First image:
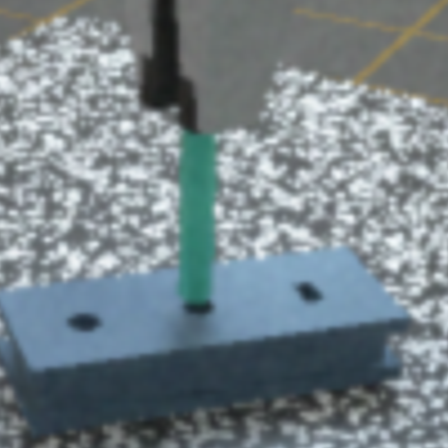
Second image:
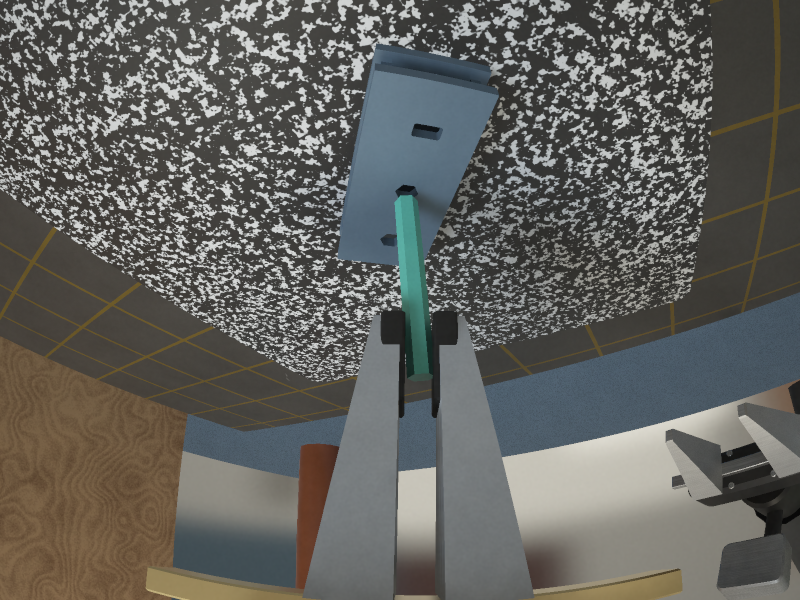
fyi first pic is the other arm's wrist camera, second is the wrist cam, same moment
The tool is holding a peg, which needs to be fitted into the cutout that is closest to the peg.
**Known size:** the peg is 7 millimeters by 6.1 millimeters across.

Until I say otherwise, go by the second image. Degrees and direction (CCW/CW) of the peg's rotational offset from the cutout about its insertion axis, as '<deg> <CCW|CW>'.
13 CCW

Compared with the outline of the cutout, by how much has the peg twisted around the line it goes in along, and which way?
Anticlockwise, 13°.

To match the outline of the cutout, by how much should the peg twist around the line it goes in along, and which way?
Clockwise, 13°.

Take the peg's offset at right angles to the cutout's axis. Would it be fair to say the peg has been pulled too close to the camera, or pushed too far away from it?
pushed

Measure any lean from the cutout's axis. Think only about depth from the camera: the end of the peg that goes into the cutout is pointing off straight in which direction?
Toward the camera

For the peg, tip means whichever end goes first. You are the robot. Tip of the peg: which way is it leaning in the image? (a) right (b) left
b
